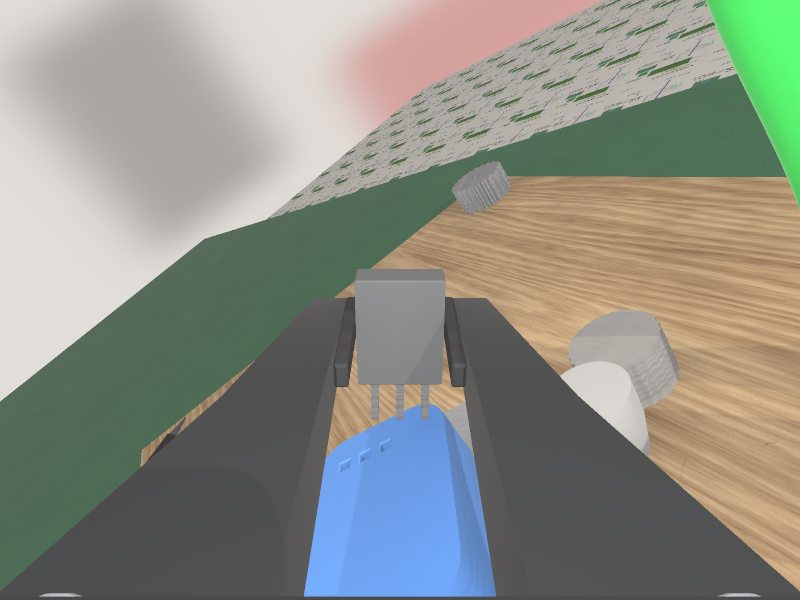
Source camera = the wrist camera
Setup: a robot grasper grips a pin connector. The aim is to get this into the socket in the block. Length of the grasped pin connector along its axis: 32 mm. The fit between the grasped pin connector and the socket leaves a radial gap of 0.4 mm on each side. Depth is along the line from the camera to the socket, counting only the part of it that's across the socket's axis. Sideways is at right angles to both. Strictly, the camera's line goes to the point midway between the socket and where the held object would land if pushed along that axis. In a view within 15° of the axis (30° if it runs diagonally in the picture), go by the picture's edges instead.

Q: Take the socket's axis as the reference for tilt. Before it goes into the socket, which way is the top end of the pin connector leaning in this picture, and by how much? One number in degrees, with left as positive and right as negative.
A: -29°
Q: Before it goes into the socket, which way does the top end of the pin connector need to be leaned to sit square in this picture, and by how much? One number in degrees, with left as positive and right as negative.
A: 29°
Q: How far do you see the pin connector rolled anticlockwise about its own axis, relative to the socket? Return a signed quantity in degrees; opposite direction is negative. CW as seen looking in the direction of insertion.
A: 0
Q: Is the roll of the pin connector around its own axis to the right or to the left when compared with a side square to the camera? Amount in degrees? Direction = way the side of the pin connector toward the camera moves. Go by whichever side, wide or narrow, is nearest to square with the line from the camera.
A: 0 deg
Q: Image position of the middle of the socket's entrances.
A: (364, 455)
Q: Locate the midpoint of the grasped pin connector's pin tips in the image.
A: (400, 417)
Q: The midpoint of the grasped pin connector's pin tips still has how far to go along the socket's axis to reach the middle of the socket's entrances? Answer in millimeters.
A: 3 mm
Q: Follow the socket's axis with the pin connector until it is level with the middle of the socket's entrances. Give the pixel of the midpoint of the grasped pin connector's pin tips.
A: (408, 427)
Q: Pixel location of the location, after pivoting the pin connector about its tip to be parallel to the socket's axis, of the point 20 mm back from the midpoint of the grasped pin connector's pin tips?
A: (345, 346)
